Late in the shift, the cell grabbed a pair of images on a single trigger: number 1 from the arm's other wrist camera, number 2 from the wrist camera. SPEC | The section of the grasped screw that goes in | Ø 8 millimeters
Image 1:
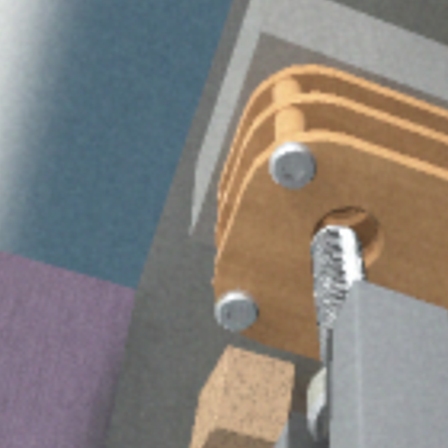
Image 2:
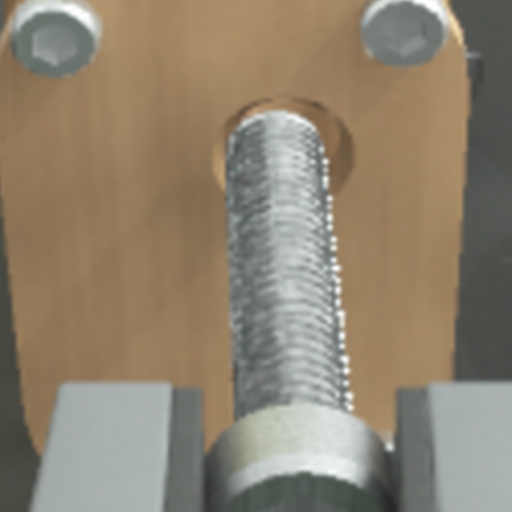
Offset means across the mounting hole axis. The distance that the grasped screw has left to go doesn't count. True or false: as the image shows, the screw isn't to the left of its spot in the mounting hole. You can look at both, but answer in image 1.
False
